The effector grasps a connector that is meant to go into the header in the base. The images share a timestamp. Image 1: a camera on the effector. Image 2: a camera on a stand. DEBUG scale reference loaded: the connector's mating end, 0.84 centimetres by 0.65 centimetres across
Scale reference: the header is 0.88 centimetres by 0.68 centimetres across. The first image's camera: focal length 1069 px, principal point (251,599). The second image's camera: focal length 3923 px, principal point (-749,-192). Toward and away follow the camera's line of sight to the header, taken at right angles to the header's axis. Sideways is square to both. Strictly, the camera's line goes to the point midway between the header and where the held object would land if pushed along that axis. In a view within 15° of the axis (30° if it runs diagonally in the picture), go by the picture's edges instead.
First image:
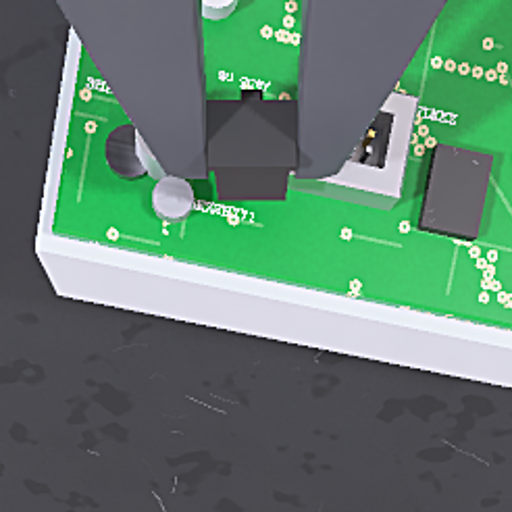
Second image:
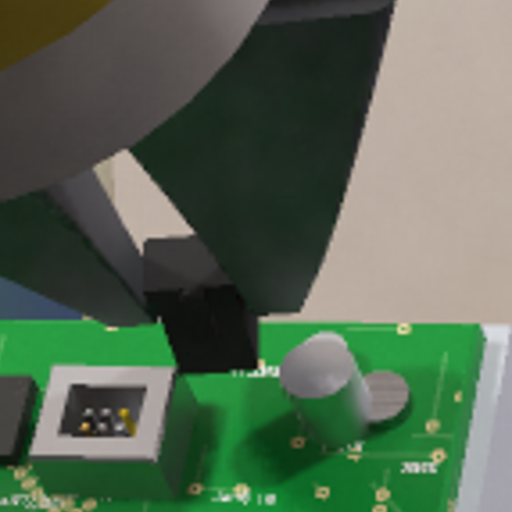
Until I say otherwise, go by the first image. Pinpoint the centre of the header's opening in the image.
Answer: (355,133)
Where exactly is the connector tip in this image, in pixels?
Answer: (251,174)
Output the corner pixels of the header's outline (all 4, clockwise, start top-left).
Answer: (326,98), (394,113), (383,169), (316,153)
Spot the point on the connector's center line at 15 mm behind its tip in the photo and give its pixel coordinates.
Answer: (251,135)
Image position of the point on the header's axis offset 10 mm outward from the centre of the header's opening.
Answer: (372,107)
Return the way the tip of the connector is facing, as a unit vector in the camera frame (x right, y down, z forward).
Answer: [0.00, -0.11, 0.99]
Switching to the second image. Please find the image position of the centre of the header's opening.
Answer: (102,411)
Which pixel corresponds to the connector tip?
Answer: (220,350)
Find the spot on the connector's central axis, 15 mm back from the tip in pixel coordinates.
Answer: (192,265)
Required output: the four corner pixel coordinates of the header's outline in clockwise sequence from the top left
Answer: (70,384), (147,385), (134,438), (56,436)
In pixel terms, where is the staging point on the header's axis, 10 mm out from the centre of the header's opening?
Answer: (72,356)
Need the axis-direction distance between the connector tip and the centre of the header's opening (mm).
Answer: 1 mm
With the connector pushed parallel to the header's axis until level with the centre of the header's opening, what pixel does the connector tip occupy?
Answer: (222,354)
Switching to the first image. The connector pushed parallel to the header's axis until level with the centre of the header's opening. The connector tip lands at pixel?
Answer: (251,175)
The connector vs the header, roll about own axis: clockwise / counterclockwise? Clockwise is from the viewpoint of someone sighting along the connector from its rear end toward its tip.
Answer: counterclockwise
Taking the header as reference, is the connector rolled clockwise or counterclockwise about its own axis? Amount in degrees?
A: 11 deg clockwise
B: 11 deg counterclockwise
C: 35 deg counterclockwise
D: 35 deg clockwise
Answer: B
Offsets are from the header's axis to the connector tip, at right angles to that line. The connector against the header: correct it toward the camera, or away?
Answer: away
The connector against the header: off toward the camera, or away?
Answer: toward the camera
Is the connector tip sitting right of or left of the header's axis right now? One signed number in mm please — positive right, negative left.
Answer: -9
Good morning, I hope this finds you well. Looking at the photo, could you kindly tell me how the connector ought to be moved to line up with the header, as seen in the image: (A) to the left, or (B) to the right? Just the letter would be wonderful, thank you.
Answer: B
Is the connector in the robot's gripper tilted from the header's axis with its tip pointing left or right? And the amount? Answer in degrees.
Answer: right, 5 deg
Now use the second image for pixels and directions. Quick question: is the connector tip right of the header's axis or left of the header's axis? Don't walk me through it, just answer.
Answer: right
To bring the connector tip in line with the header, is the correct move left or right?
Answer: left
